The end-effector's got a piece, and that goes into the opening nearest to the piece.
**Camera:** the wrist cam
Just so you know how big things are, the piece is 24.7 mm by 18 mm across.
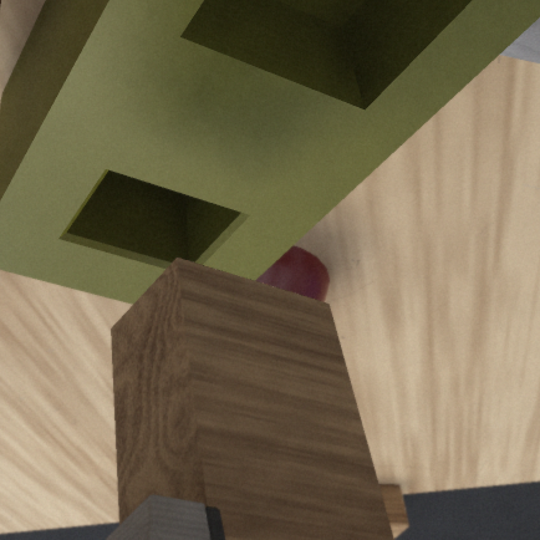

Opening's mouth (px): (152, 227)

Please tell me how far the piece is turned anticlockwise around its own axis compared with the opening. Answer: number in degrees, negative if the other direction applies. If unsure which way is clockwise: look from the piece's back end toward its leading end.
-3.2

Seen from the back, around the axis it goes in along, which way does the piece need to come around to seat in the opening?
Counterclockwise

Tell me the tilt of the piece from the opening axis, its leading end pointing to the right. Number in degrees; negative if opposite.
-3.3
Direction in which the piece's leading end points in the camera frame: [-0.05, -0.74, 0.67]
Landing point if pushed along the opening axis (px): (206, 171)

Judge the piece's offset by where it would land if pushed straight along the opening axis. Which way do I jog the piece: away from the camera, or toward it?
away
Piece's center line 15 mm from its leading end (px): (233, 409)
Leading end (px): (218, 310)

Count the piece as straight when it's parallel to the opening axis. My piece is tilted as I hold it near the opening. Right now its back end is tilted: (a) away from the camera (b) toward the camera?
b

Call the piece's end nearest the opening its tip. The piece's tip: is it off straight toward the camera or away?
Away, by 1.8°.
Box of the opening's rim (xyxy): [65, 174, 242, 272]
